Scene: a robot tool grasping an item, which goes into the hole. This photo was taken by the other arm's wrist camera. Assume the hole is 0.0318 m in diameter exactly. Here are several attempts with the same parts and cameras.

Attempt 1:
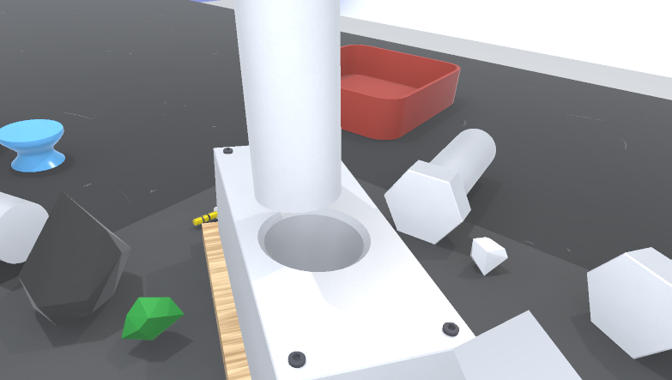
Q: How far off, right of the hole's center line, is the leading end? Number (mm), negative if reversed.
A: -5.9
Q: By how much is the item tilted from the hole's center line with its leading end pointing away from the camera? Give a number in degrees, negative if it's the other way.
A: -2
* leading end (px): (298, 191)
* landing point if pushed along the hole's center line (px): (296, 225)

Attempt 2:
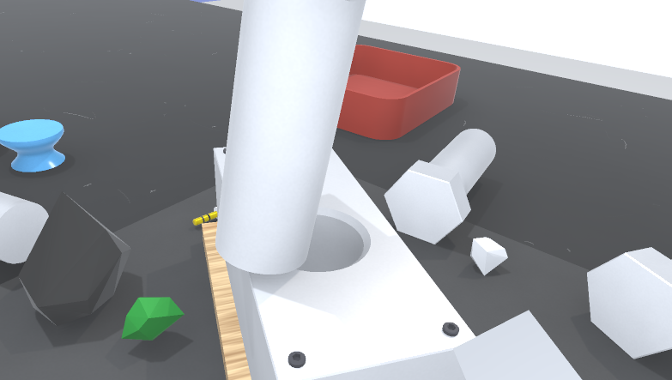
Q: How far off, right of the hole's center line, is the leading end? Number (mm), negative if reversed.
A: -15.8
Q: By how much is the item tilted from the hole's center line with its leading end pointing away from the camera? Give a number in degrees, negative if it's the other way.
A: -3
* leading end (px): (262, 246)
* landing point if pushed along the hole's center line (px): (262, 254)

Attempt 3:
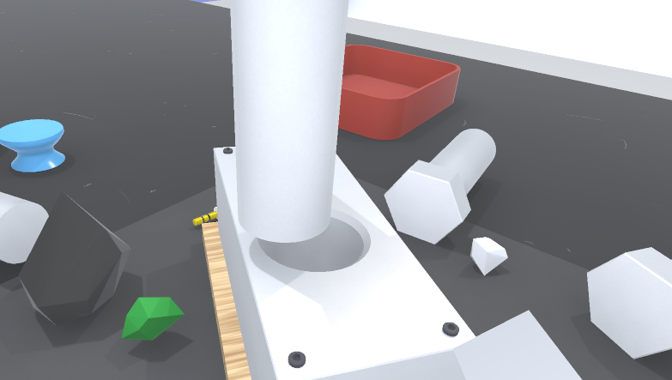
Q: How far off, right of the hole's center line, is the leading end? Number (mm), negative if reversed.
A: -9.4
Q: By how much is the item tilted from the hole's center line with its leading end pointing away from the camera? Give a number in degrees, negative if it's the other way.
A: 0
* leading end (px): (284, 215)
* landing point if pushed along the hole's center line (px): (283, 244)

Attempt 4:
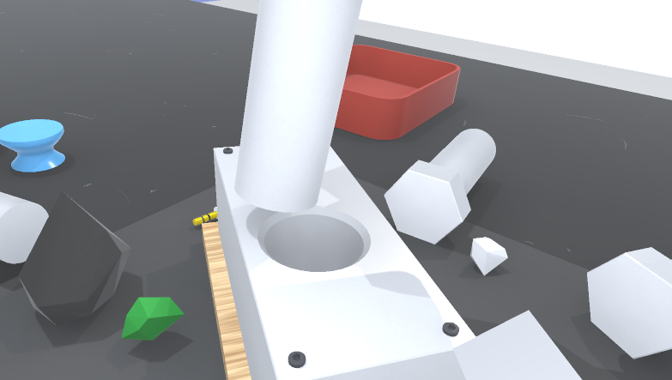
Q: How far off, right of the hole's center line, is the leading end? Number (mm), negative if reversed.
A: -12.6
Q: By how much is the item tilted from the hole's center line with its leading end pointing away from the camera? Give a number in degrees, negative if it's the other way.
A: -5
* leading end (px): (276, 191)
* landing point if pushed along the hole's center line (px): (276, 218)

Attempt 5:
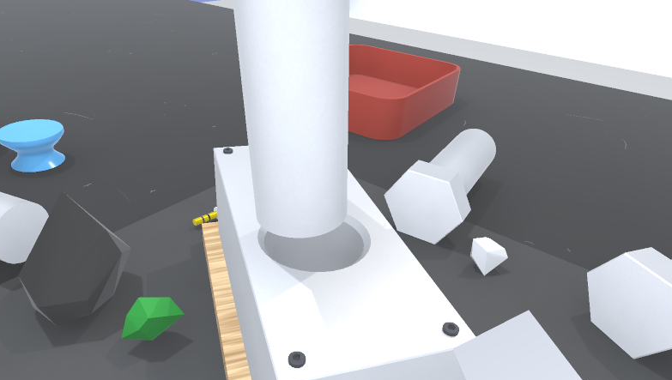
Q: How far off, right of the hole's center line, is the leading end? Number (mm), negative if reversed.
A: -4.4
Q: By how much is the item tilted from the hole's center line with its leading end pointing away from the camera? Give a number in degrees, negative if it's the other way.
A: 1
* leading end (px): (301, 211)
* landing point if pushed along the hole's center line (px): (300, 241)

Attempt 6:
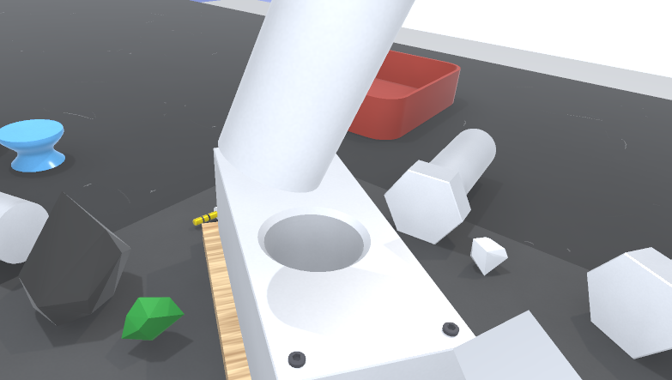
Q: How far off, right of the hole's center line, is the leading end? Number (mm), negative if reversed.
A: -12.9
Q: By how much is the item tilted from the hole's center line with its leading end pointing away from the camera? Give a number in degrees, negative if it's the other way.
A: -2
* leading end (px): (270, 160)
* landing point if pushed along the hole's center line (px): (269, 268)

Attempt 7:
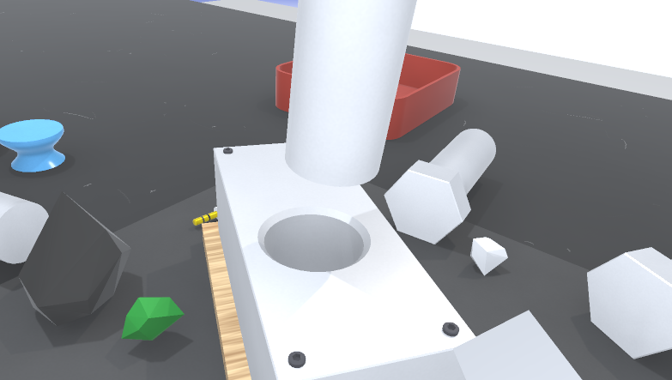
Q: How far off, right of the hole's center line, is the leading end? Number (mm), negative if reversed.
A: 3.6
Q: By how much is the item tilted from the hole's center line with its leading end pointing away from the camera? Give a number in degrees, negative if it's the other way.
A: 4
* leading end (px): (332, 160)
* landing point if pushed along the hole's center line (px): (325, 238)

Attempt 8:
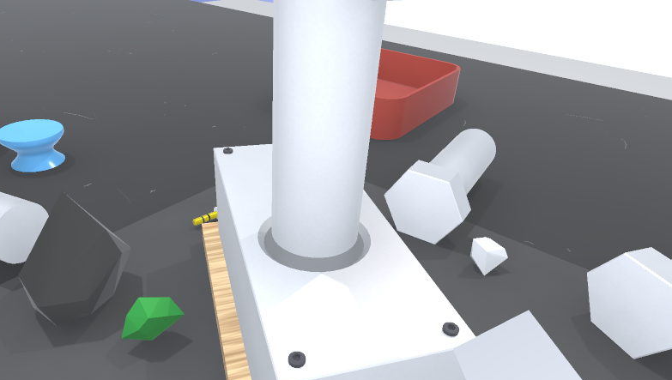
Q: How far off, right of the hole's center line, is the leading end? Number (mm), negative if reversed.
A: 0.0
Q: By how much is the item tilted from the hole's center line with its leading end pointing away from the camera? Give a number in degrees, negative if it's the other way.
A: 0
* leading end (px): (314, 231)
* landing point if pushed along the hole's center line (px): (314, 235)
